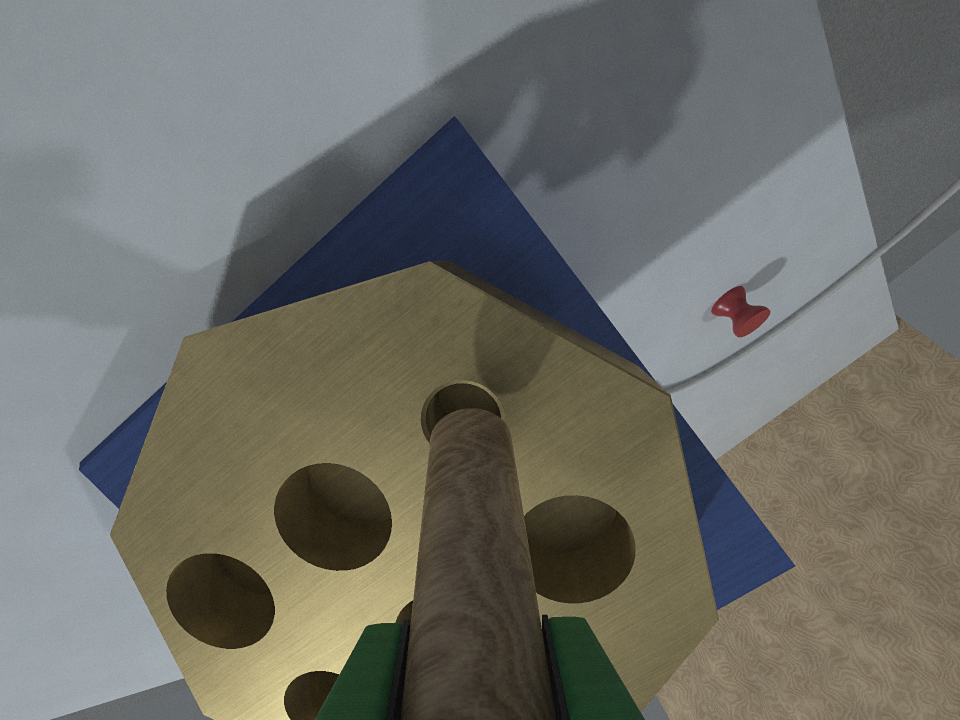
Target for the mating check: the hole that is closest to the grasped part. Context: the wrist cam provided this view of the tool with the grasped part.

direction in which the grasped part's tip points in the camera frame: [-0.03, -0.45, 0.89]
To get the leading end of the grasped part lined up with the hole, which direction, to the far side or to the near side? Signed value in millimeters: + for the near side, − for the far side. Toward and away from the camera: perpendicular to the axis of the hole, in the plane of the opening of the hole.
0.2
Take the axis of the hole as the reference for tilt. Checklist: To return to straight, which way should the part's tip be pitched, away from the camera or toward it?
The tip should be pitched 12° away from the camera.
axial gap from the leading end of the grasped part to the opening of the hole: 10.3 mm
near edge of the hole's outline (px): (471, 385)
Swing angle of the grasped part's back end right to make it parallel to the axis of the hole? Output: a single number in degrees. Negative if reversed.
-9
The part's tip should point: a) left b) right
b
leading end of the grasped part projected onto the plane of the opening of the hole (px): (474, 424)
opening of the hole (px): (462, 421)
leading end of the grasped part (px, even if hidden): (470, 439)
